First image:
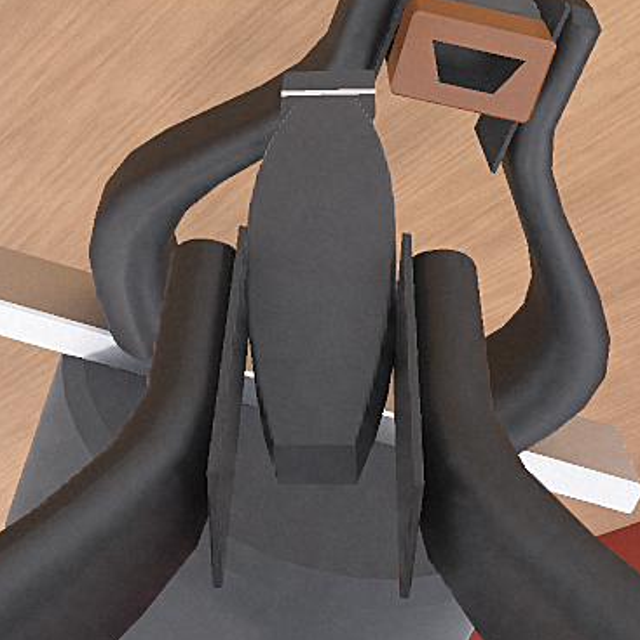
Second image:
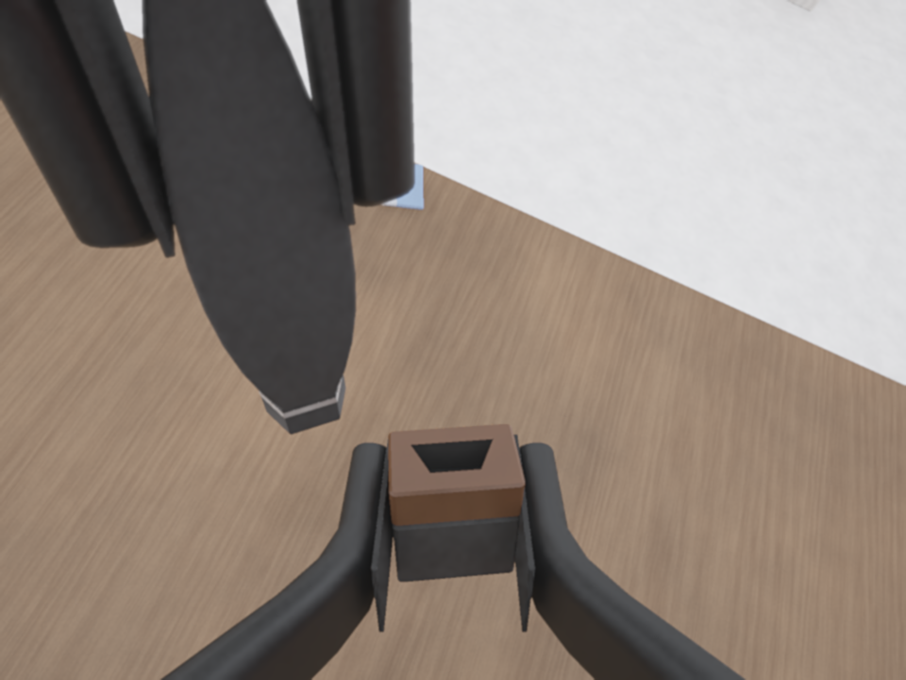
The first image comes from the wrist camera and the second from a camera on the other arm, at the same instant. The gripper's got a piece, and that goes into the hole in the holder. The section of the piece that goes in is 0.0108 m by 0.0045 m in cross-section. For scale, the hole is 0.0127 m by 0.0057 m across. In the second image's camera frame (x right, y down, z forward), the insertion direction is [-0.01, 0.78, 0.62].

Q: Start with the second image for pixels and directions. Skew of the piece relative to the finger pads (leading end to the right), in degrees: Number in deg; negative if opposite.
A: 0
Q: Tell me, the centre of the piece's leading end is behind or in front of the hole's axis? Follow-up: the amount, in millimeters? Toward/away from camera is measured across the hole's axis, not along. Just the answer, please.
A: 0.3 mm in front
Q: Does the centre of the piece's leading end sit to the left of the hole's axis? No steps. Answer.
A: Yes
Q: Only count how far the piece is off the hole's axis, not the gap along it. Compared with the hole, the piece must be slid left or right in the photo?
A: Right
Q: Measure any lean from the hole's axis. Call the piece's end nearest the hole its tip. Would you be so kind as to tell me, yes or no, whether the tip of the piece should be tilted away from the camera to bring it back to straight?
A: No
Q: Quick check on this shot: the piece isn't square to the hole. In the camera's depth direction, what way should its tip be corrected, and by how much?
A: Toward the camera, 10°
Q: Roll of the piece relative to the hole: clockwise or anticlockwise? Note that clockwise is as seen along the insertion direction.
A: Anticlockwise
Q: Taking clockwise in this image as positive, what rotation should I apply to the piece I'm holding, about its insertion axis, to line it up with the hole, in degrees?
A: +17°
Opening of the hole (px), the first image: (472,69)
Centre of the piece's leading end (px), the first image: (330,85)
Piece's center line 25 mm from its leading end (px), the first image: (324,228)
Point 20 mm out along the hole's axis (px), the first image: (496,143)
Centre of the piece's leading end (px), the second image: (311,414)
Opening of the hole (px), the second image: (453,456)
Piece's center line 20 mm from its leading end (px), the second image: (284,308)
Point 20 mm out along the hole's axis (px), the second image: (455,352)
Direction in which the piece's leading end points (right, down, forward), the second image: [-0.03, 0.66, 0.75]
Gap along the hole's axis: 11.8 mm
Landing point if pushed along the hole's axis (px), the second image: (322,472)
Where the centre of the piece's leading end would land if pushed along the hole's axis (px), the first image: (328,45)
